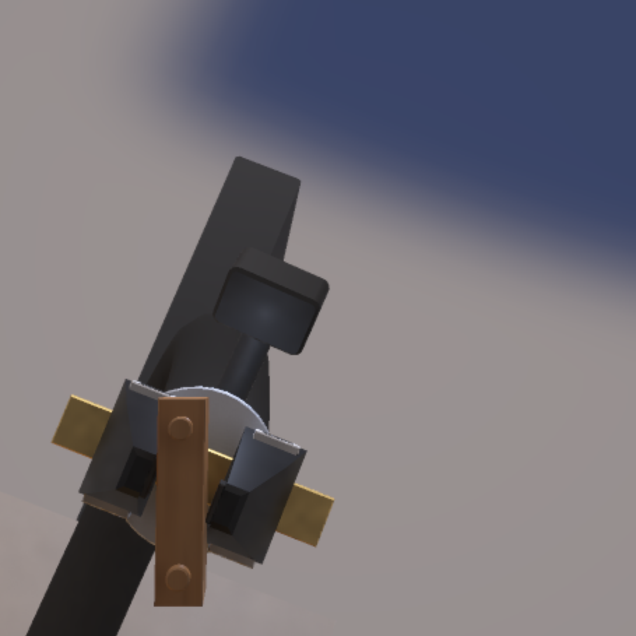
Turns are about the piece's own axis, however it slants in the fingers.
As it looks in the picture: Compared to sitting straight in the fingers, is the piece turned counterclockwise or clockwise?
Counterclockwise

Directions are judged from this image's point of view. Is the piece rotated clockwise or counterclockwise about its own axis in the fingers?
Counterclockwise

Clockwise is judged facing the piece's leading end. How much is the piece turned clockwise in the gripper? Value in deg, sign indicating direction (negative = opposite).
-21

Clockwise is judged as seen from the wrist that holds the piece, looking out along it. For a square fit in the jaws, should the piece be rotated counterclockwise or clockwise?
Counterclockwise
